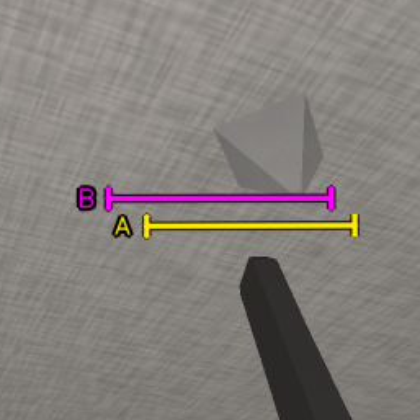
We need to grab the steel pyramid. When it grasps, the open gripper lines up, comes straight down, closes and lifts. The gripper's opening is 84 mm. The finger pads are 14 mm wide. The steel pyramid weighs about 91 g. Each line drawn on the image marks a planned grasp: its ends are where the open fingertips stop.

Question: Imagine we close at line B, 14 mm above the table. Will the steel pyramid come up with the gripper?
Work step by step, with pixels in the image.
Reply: Open fingertips: (108, 198) and (331, 198)
Way in: clear.
The fingers overlap it by 5 mm from their tips.
They only catch its edge, so the first finger pushes it aside.
Answer: No
